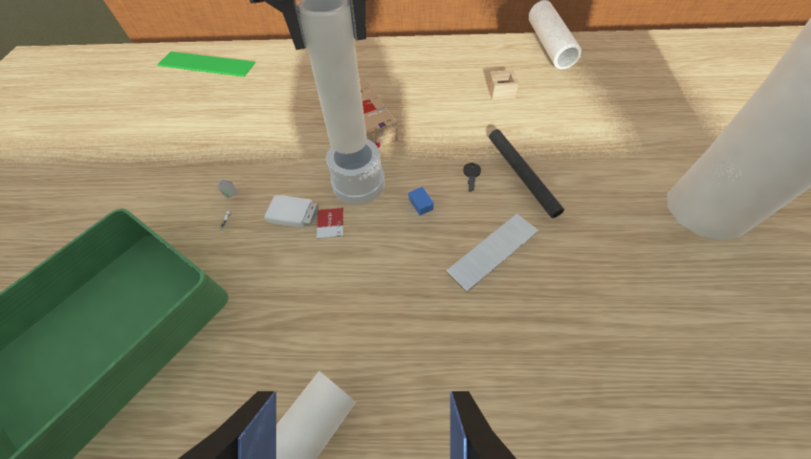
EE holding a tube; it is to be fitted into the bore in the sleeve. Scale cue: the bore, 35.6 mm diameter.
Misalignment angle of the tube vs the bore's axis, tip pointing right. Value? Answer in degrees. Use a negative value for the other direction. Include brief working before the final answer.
Tip at [348, 141]
50 mm back along its center line: [339, 89]
If it were straight, that would be at [338, 91]
The difference has a component of 1.4 px right
At about 1.32 px/mm, that's 1.4 / 1.32 = 1.1 mm
Its tail end leans asin(1.1 / 50) = 1° that way, so its tip points left
Answer: -1
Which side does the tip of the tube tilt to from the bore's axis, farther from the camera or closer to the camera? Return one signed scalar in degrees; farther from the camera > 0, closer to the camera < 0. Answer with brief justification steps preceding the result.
Tip at [348, 141]
50 mm back along its center line: [339, 89]
If it were straight, that would be at [338, 91]
The difference has a component of 1.5 px farther from the camera
At about 0.81 px/mm, that's 1.5 / 0.81 = 1.9 mm
Its tail end leans asin(1.9 / 50) = 2° that way, so its tip points closer to the camera
Answer: -2
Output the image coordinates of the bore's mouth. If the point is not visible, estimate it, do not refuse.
[352, 155]
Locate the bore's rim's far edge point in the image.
[350, 142]
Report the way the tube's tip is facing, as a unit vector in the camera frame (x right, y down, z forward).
[0.02, 0.58, 0.81]
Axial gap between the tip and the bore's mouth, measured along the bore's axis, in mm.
16.2 mm
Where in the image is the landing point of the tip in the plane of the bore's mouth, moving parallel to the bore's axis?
[351, 154]
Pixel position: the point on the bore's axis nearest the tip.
[350, 142]
